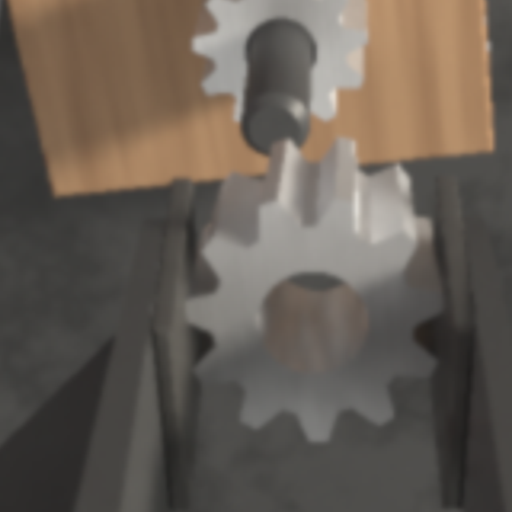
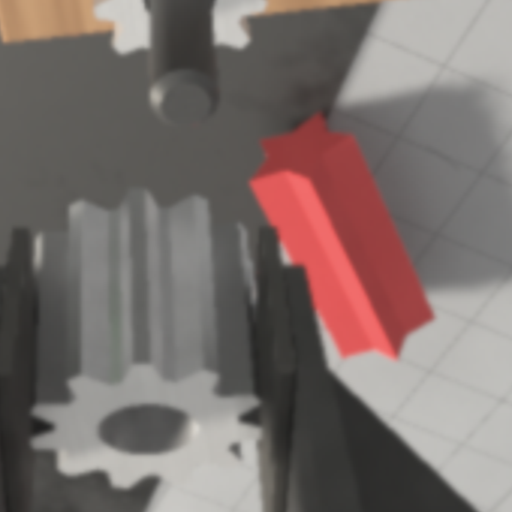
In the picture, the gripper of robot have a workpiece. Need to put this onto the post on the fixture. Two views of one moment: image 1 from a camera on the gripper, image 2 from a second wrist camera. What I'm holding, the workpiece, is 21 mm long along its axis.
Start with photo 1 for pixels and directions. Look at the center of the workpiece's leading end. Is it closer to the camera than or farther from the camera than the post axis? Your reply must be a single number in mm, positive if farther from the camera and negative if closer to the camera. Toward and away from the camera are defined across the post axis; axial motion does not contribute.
-0.4
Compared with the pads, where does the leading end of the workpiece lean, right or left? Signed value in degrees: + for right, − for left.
1.2
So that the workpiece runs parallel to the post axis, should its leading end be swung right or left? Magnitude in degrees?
1.3° left
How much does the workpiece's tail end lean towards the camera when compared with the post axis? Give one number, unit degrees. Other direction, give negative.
10.4
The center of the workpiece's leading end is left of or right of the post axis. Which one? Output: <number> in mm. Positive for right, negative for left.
5.3
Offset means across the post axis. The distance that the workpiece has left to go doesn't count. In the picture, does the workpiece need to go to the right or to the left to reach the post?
It needs to go to the left.
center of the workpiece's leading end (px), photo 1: (317, 246)
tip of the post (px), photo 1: (274, 129)
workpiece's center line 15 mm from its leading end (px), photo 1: (314, 299)
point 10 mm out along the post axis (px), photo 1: (271, 167)
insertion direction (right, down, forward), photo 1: [0.01, -0.52, 0.86]
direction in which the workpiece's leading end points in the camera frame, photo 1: [0.02, -0.35, 0.94]
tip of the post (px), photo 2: (185, 104)
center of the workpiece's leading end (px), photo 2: (142, 260)
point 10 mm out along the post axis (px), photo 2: (187, 155)
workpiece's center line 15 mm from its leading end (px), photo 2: (145, 381)
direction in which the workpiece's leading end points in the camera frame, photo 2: [-0.02, -0.82, 0.57]
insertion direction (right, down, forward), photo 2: [-0.01, -0.70, 0.71]
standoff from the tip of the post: 27.8 mm
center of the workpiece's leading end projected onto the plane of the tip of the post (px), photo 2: (140, 105)
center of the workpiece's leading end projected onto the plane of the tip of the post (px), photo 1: (319, 129)
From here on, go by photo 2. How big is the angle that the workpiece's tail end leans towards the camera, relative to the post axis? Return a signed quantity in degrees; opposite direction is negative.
-10.5
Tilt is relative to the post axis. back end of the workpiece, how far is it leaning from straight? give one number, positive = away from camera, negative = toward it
+10.5°
